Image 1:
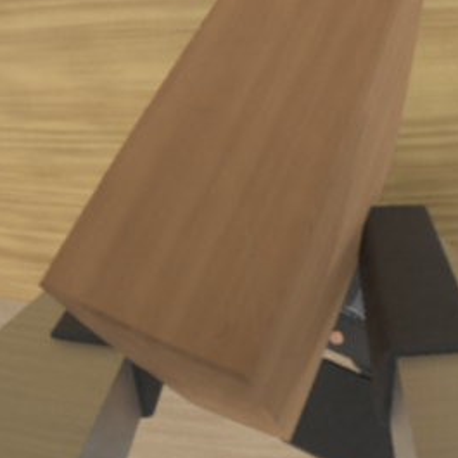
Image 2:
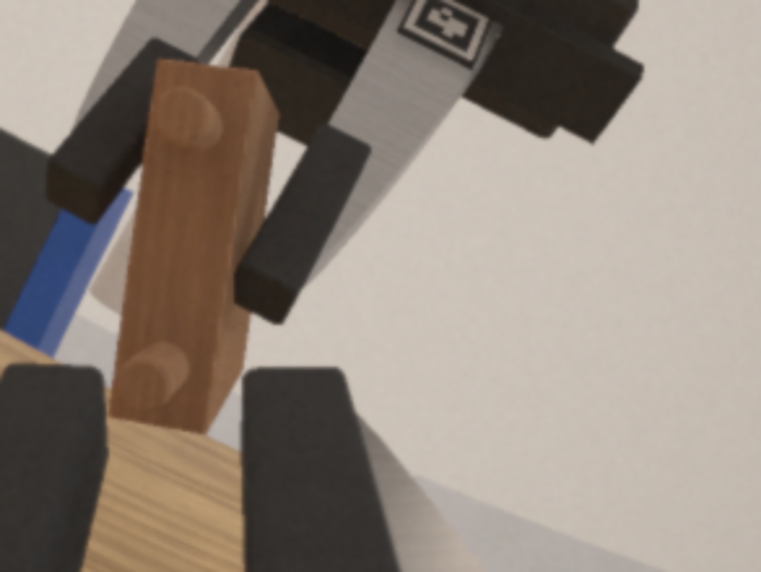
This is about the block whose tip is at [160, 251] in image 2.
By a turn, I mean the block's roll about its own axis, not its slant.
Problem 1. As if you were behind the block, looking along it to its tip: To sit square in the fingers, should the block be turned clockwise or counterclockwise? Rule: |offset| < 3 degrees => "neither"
Counterclockwise
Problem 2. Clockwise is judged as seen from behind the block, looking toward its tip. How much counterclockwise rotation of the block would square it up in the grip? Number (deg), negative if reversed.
20
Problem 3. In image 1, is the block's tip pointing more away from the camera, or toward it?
Away
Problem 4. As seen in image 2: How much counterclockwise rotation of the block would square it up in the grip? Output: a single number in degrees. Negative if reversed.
-20
